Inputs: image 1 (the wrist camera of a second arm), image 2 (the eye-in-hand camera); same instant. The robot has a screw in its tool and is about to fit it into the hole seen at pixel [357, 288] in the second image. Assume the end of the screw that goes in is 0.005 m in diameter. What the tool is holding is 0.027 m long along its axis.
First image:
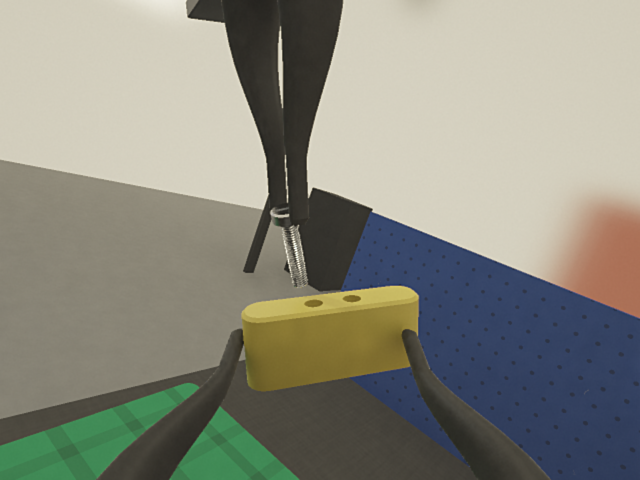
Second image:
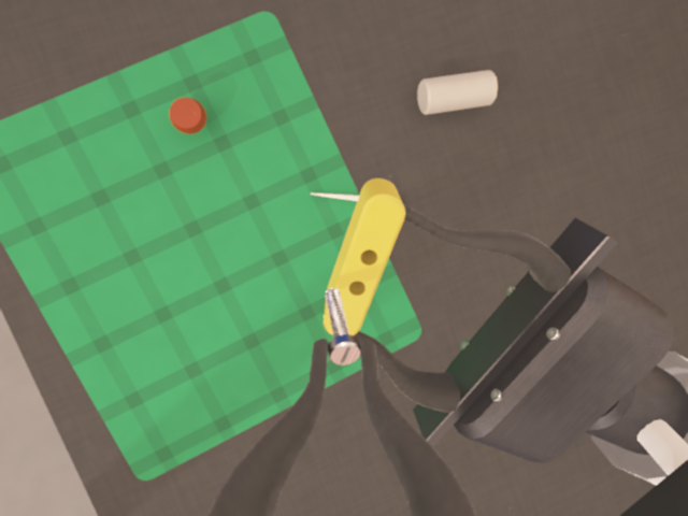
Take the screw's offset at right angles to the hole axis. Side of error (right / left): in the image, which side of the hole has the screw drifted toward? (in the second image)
Left
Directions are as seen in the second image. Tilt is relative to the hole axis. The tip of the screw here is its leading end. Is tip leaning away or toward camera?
toward
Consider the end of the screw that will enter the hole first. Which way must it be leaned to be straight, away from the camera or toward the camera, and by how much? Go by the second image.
Away from the camera, 12.6°
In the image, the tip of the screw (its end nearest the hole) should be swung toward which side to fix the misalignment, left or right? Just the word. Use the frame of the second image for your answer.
right
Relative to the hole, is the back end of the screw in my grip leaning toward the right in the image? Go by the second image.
Yes
